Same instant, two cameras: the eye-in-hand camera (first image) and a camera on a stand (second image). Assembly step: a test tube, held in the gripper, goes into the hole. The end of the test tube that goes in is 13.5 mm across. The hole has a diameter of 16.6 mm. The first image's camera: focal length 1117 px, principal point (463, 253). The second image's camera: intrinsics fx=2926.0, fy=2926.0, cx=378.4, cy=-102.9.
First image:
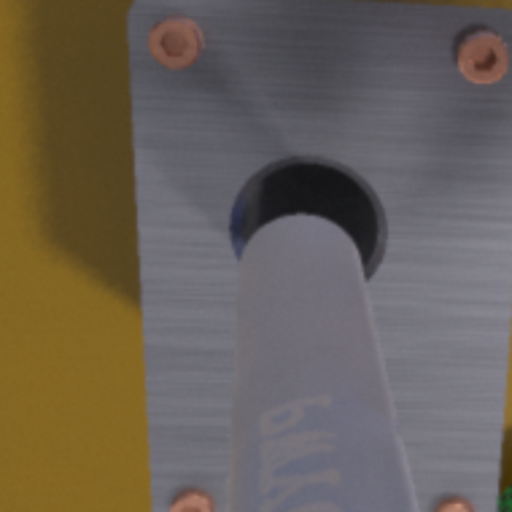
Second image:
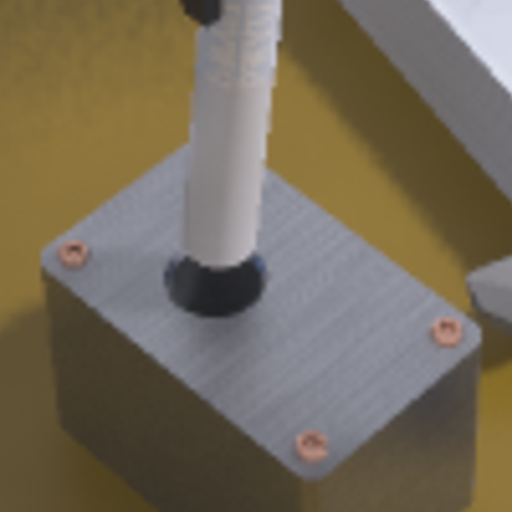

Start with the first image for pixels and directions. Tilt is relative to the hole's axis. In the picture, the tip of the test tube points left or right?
left
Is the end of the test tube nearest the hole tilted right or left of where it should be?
left
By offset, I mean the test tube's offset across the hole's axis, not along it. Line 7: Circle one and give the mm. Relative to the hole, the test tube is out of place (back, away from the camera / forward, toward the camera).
Back, away from the camera, 0.8 mm
